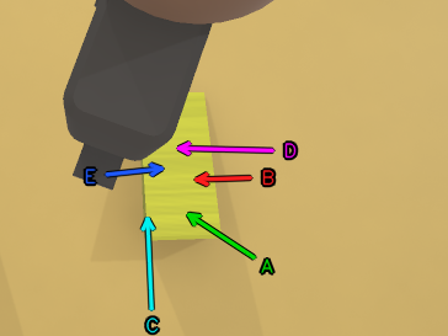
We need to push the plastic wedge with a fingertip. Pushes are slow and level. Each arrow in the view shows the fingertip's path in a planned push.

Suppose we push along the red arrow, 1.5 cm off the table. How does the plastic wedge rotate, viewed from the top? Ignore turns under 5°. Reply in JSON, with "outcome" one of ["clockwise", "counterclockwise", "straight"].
{"outcome": "straight"}
